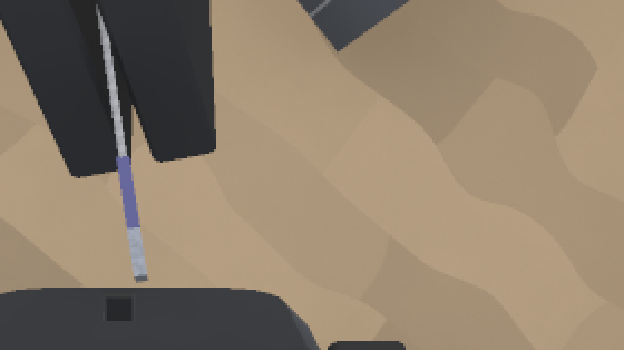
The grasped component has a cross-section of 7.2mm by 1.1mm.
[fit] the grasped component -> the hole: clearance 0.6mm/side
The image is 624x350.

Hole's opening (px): (118, 306)
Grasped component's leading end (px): (141, 278)
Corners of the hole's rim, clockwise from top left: (105, 293), (132, 293), (132, 319), (102, 319)
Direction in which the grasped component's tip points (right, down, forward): [0.15, 0.99, -0.01]
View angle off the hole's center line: 75.1°
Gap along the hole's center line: 1.6 mm
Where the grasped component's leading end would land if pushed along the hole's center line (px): (141, 297)
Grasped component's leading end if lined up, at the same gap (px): (118, 287)
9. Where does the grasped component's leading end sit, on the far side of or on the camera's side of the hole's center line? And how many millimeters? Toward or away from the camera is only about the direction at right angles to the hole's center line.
Far side, 3.1 mm
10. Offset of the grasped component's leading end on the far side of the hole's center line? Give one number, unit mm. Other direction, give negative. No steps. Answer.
3.1
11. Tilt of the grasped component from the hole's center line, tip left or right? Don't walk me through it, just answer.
Right
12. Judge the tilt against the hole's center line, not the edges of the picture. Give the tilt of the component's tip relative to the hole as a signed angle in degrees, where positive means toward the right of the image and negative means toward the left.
+8.4°
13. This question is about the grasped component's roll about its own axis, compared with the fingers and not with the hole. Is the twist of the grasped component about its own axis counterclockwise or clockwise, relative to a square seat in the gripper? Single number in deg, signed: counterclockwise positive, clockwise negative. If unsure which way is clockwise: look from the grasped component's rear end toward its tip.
11.6
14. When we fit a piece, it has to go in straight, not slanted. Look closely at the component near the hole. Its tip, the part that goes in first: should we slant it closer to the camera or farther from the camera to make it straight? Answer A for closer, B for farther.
B
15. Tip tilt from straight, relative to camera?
18.0° toward the camera.
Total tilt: 19.8°
